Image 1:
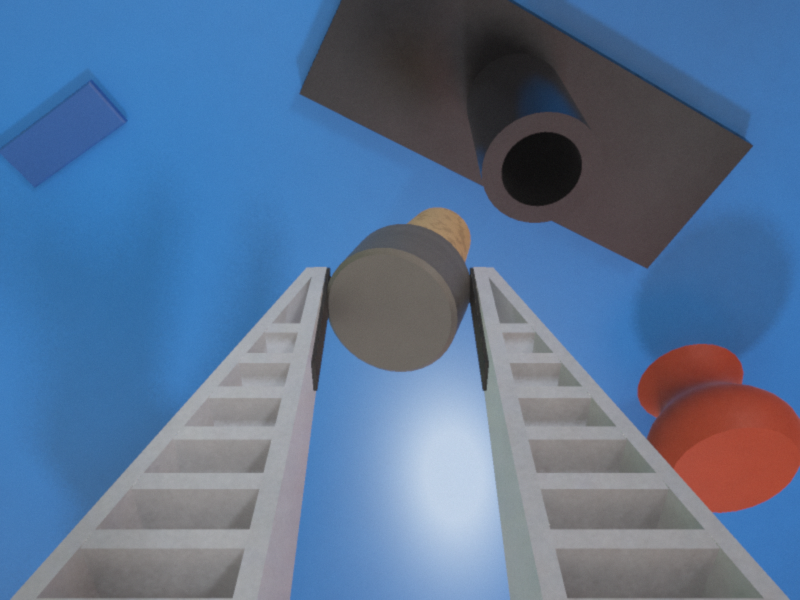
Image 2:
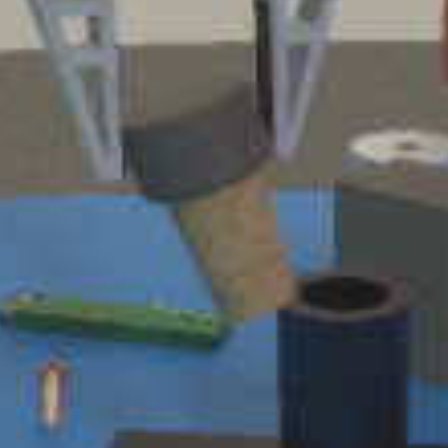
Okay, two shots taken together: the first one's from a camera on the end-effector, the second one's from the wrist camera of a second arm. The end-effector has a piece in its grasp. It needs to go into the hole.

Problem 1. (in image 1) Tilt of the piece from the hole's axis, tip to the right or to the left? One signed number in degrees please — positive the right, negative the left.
13
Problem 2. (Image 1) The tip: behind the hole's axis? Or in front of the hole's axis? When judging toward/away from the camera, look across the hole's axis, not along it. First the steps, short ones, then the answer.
Image 1: tip at [439, 237], hole at [541, 170]
Image 2: tip at [257, 303], hole at [344, 293]
Let g be the gap along the axis, d the offset away from image 1's camera, and s the offset to the right in image 1
s ≈ -28.5 mm
In image 1 it looks 5.7 mm out along the axis: 0.45 g + 0.88 d + 0.16 s = 5.7
In image 2 it looks -2.1 mm out along the axis: 0.93 g - 0.3 d + 0.23 s = -2.1
Solving: g = 7.3 mm, d = 7.9 mm
=> behind
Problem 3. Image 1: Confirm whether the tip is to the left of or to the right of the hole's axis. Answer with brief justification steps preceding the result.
Tip at [439, 237], hole at [541, 170]
Gap along the axis ≈ 7.4 mm
Pushed straight in, it lands at [438, 223]
Its miss has a component of 112.8 px to the left
Scale that way ≈ 3.96 px/mm
Offset = 112.8 / 3.96 = 28.5 mm
=> left
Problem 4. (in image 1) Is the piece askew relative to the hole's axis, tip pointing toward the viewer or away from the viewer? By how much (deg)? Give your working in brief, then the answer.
Tip at [439, 237]
30 mm back along its center line: [408, 284]
If it were straight, that would be at [445, 306]
The difference has a component of 25.5 px toward the viewer
At about 3.83 px/mm, that's 25.5 / 3.83 = 6.7 mm
Its rear end leans asin(6.7 / 30) = 13° that way, so its tip points away from the viewer
=> 13 degrees away
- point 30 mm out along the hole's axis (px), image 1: [564, 228]
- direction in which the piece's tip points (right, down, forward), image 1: [0.27, -0.42, 0.87]
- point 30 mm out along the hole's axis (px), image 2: [343, 163]
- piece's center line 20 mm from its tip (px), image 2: [223, 214]
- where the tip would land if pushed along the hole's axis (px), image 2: [258, 337]
